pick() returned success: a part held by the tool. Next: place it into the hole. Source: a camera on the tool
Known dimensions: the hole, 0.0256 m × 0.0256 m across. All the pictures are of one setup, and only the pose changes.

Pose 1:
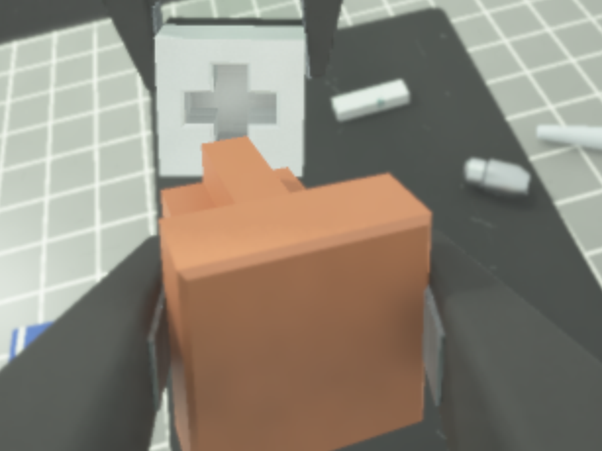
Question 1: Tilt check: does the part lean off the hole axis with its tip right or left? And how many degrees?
left, 19.4°

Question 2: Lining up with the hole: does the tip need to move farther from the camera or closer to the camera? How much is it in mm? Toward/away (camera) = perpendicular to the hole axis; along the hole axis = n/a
farther, 5.0 mm

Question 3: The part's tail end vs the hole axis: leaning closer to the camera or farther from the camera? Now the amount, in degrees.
closer, 4.0°

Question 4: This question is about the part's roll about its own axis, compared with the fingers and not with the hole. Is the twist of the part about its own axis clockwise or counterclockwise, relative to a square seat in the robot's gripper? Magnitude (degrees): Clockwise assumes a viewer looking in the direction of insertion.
clockwise, 0.1°
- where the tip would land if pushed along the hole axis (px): (244, 94)
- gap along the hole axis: 57.3 mm

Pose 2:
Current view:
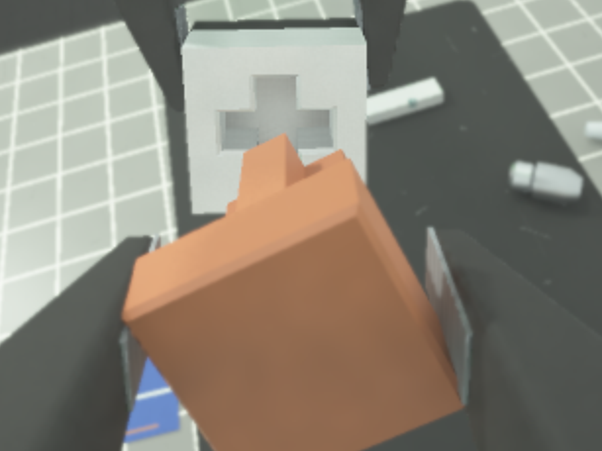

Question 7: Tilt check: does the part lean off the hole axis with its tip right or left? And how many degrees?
0.0°

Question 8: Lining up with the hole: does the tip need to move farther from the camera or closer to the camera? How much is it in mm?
closer, 3.4 mm

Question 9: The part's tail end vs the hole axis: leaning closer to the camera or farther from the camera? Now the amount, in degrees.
0.0°

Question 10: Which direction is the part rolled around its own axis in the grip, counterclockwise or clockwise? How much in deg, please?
counterclockwise, 26.6°
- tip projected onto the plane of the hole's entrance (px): (293, 146)
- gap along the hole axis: 22.2 mm

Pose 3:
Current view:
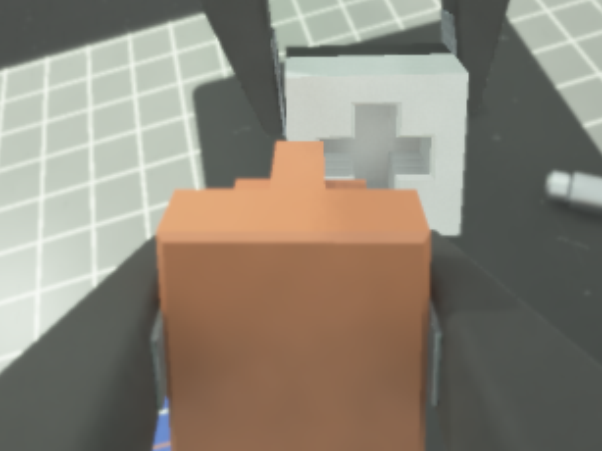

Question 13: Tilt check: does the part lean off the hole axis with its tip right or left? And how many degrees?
right, 1.7°

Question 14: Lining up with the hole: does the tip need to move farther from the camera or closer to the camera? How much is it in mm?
farther, 4.8 mm

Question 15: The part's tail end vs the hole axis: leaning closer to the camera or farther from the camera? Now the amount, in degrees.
closer, 3.8°

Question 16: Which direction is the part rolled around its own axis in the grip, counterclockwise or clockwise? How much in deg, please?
clockwise, 0.1°
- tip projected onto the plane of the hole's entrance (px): (298, 151)
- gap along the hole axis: 22.3 mm

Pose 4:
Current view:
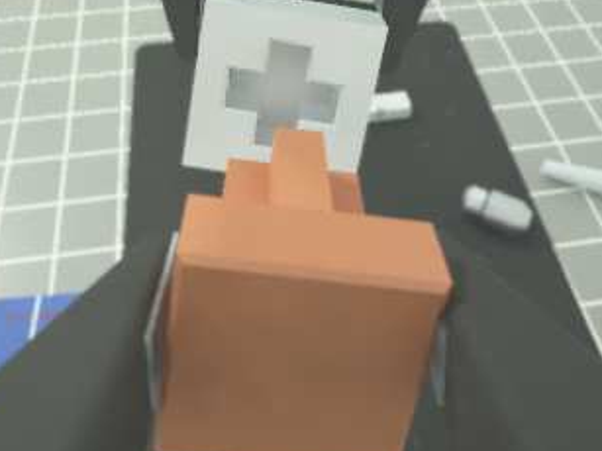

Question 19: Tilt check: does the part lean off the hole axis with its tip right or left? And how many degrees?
left, 0.6°

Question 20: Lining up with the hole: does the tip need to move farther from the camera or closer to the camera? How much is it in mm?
closer, 8.5 mm

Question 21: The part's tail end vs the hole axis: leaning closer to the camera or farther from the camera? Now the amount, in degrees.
farther, 5.2°

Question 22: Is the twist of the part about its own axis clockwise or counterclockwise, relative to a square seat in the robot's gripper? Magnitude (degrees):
clockwise, 9.9°
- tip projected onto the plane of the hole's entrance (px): (288, 133)
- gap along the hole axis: 24.8 mm

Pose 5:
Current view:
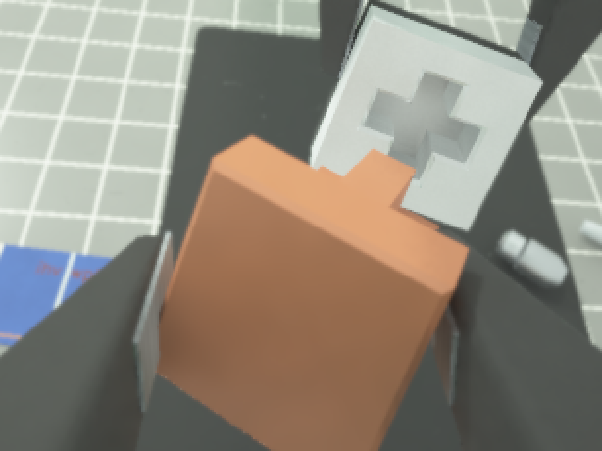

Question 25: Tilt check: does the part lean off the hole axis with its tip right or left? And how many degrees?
right, 15.8°

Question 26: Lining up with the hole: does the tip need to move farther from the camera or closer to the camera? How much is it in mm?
closer, 3.8 mm

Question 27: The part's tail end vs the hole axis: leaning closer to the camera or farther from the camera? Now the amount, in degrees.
closer, 12.1°

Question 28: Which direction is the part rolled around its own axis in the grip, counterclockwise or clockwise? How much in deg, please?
clockwise, 22.2°
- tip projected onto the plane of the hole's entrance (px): (366, 152)
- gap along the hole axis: 28.1 mm

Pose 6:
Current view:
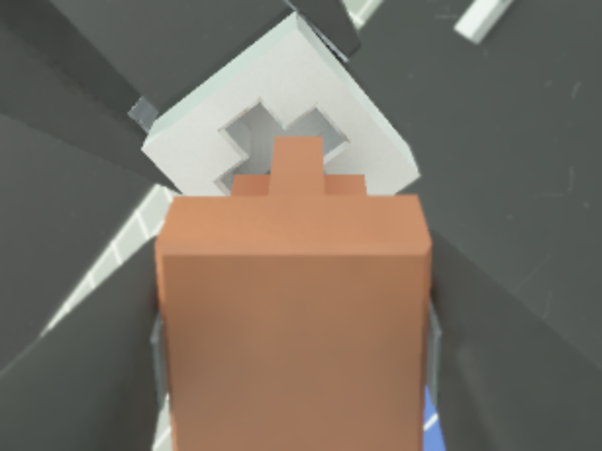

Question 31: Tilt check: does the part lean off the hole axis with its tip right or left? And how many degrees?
right, 2.0°

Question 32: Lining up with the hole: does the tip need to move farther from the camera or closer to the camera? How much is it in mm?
closer, 3.9 mm

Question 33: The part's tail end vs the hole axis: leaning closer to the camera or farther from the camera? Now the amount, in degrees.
closer, 0.4°

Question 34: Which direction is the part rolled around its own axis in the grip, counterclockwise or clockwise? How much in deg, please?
0.0°
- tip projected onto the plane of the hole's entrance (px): (299, 179)
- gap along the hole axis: 6.4 mm
